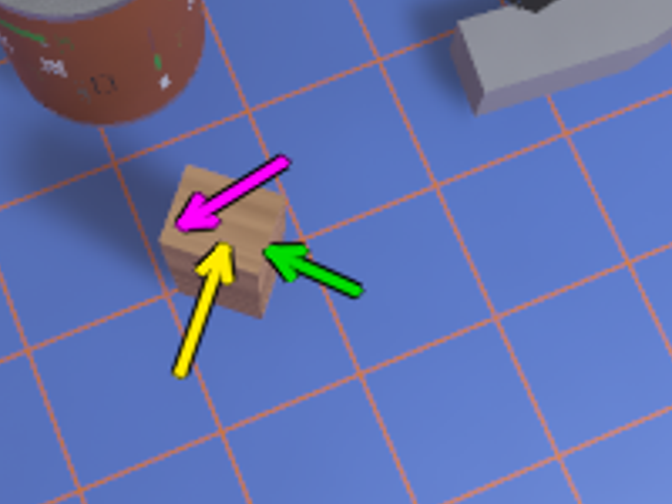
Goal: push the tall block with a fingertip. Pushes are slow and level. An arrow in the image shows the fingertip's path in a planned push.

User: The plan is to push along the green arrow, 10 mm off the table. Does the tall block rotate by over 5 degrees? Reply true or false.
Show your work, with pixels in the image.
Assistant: The push goes from [356, 290] to [271, 252].
In the image, it goes mostly left.
The center of mass is at [227, 248]. Projected to the push's height, it's at [230, 267].
The push's line passes above the center of mass.
Pushing left, above the center of mass, turns it counterclockwise.
Answer: true
